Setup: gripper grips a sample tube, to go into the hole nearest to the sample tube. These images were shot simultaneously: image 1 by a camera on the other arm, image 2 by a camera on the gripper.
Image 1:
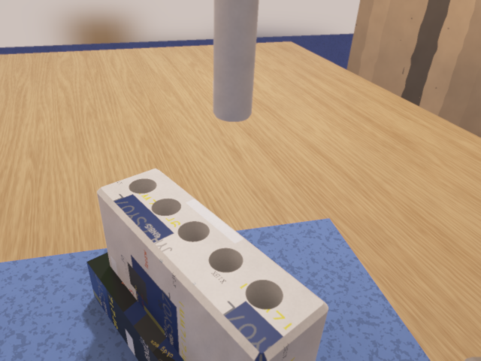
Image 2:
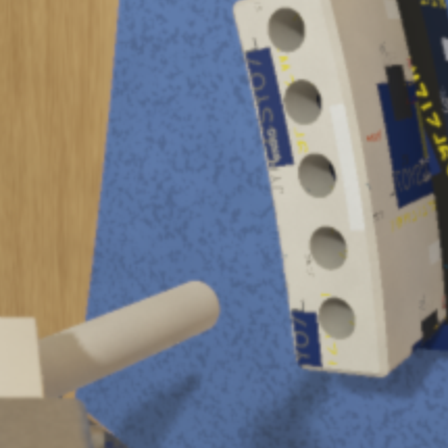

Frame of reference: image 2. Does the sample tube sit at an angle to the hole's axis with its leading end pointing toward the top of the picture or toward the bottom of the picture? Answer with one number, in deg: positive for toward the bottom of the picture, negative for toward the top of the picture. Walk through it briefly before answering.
Leading end at [202, 304]
30 mm back along its center line: [100, 347]
If it were straight, that would be at [100, 347]
The difference has a component of 0.4 px toward the top of the picture
At about 5.22 px/mm, that's 0.4 / 5.22 = 0.1 mm
Its rear end leans asin(0.1 / 30) = 0° that way
So: 0
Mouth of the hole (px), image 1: [225, 259]
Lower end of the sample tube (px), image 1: [232, 114]
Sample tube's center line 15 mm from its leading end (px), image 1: [234, 62]
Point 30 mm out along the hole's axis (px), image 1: [228, 191]
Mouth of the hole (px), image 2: [328, 248]
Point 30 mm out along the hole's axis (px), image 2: [267, 275]
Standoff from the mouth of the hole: 56.1 mm
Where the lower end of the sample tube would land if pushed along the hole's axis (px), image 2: [329, 247]
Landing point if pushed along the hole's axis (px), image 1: [226, 258]
